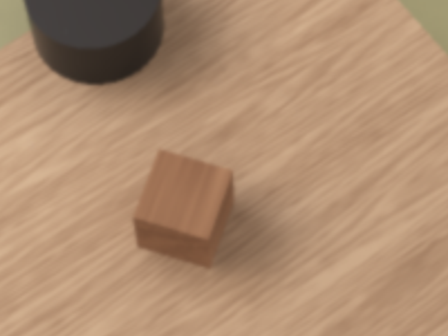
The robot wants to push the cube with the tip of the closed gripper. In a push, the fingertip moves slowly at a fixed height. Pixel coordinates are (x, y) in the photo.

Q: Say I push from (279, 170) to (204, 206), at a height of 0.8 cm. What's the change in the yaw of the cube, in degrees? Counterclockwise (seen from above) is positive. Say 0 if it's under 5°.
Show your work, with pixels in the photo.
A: In the photo, it goes mostly left.
The center of mass is at (184, 209). Projected to the push's height, it's at (185, 217).
The push's line passes through the center of mass.
Pushing left, through the center of mass, slides it with almost no turn.
Answer: 0
